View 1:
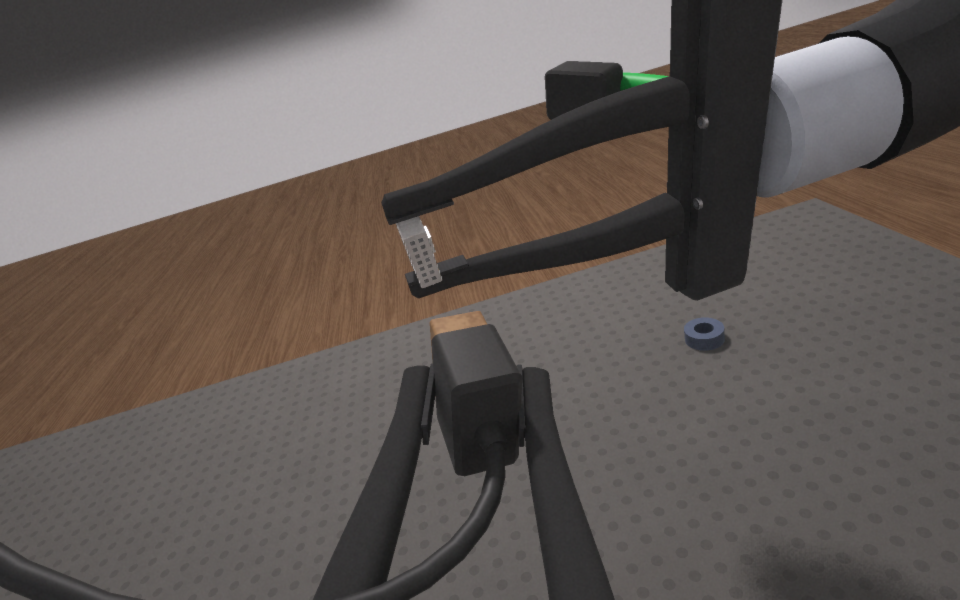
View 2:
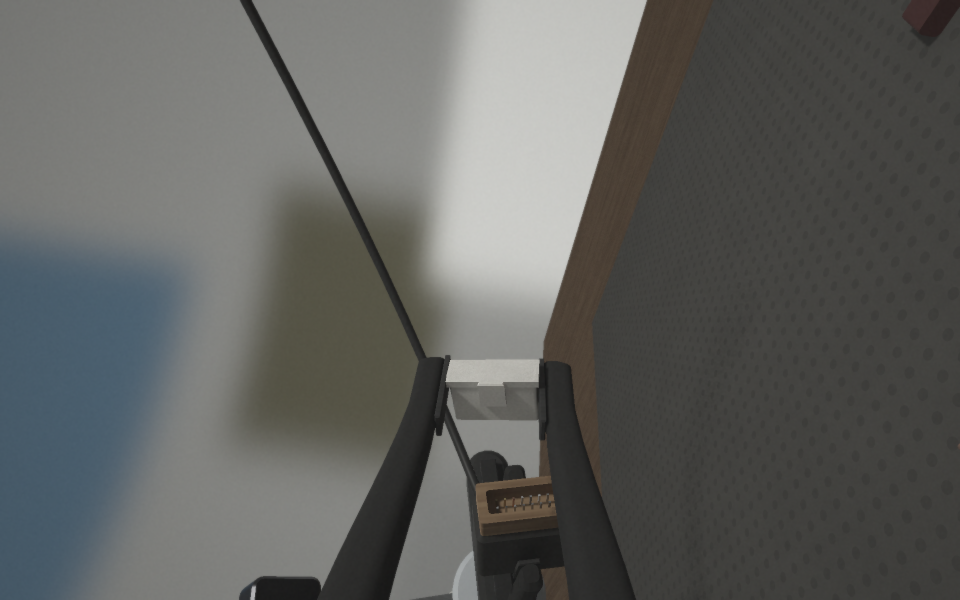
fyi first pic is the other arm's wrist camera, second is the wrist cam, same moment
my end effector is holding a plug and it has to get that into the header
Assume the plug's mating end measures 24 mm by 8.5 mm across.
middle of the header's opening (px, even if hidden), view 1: (457, 356)
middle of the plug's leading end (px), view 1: (423, 261)
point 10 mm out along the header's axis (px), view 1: (449, 336)
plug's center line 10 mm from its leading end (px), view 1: (417, 246)
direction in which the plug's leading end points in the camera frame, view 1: [0.31, 0.62, -0.72]
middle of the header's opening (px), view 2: (523, 498)
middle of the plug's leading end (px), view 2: (498, 409)
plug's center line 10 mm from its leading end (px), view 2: (494, 385)
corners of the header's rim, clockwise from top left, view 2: (485, 490), (555, 482), (562, 506), (488, 514)
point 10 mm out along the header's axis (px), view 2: (524, 479)
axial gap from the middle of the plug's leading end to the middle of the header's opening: 44.1 mm
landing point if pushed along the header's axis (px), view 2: (497, 500)
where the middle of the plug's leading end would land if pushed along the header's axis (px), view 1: (455, 333)

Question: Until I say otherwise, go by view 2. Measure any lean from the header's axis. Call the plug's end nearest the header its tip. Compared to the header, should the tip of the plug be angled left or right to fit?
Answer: Left.

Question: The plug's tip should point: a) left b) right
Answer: a

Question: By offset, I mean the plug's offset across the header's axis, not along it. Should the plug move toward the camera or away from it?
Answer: away

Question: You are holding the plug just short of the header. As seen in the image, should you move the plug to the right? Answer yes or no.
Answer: Yes

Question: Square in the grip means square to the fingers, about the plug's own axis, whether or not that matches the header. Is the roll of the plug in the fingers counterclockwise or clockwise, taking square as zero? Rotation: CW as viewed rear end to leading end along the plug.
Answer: clockwise

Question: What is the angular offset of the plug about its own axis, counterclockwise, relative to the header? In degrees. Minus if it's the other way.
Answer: -14

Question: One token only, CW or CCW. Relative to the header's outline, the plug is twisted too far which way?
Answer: CW
